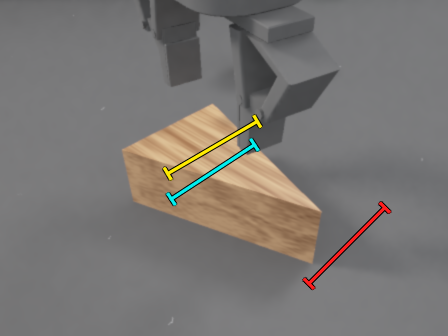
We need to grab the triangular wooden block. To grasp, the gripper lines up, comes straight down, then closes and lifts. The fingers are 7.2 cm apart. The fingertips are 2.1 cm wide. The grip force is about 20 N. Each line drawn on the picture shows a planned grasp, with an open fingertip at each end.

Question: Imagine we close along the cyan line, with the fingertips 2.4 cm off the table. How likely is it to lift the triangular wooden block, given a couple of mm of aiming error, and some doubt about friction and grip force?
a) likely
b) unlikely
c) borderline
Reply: a
